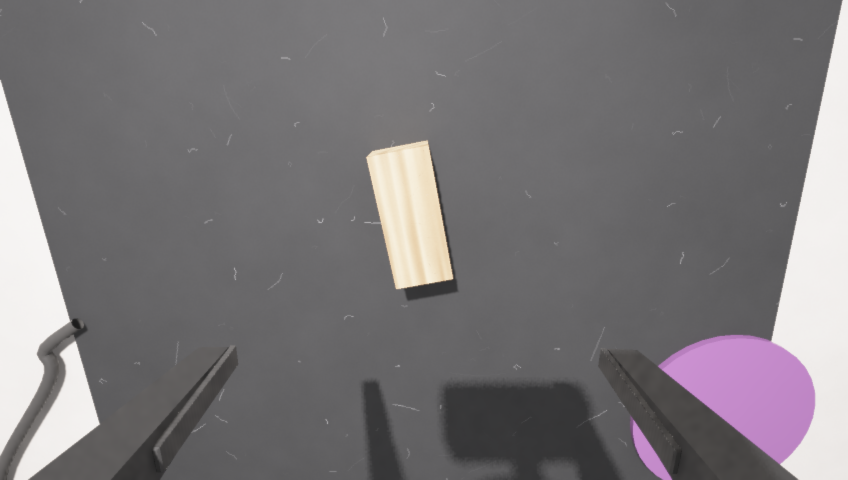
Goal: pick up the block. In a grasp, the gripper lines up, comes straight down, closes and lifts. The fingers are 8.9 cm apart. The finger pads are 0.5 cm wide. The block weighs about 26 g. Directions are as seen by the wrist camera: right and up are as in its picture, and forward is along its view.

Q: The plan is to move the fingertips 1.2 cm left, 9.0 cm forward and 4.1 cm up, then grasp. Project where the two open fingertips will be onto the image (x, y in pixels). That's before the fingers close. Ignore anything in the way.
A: (293, 210) and (494, 212)

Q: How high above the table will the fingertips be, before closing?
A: 2.9 cm

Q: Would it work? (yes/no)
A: no
